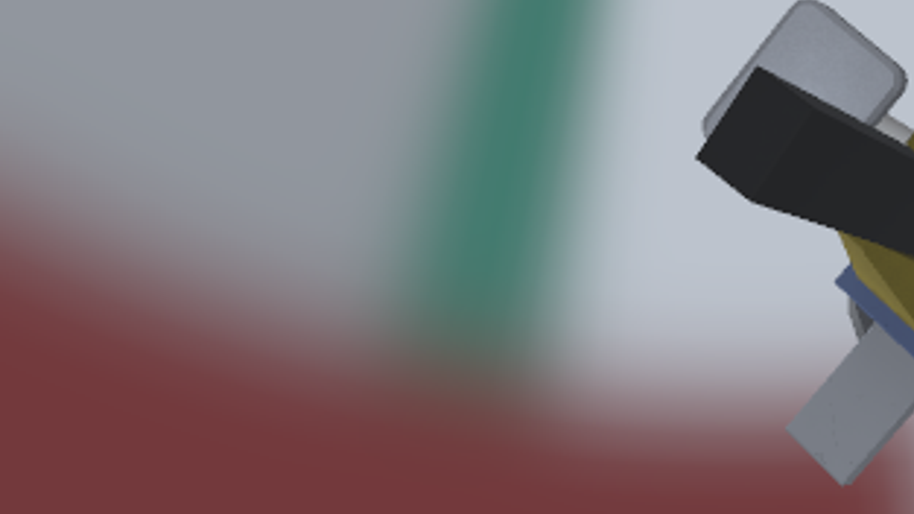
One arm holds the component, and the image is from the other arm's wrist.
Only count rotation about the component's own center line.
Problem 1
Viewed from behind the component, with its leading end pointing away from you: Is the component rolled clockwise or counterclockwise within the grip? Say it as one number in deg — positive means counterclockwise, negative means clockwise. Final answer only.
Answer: -4.7
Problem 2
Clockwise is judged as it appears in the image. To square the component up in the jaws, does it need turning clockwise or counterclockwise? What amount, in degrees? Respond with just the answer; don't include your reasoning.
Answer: 4.7° clockwise
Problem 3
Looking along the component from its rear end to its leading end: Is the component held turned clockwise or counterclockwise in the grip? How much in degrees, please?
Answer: 4.7° clockwise
